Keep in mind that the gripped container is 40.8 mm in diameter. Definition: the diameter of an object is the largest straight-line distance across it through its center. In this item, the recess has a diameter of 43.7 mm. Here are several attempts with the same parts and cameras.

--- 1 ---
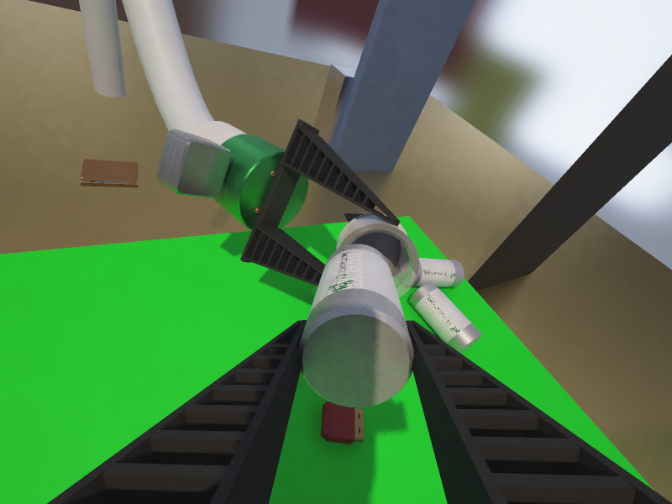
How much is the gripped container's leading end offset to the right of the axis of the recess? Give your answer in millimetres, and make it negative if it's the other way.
-13

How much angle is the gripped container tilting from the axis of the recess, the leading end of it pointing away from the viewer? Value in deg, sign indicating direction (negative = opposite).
-1.8

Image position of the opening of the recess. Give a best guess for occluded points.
x=376, y=265

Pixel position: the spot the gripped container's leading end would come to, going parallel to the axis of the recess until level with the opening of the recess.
x=356, y=266

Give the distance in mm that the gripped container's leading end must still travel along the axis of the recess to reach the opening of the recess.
19 mm

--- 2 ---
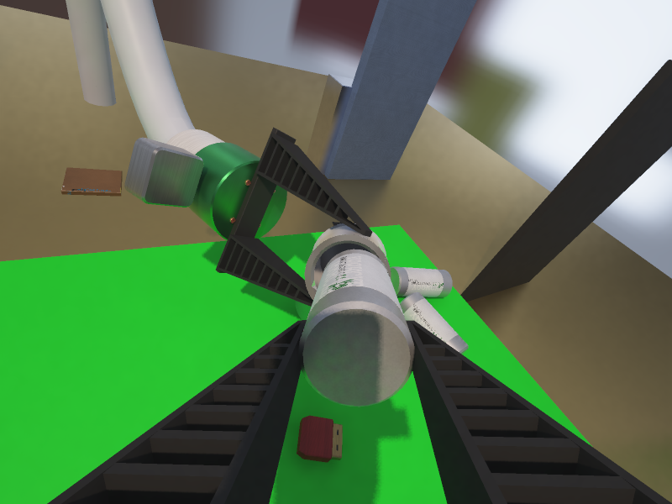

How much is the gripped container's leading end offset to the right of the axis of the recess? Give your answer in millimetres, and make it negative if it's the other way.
5

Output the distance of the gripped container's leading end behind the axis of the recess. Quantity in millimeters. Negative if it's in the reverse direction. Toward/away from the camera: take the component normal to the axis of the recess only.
0

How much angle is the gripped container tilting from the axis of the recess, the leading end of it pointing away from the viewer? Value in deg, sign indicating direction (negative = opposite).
0.0

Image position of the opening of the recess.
x=347, y=277

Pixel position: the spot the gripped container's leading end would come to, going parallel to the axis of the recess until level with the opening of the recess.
x=355, y=276

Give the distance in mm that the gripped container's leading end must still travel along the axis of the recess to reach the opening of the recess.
9 mm
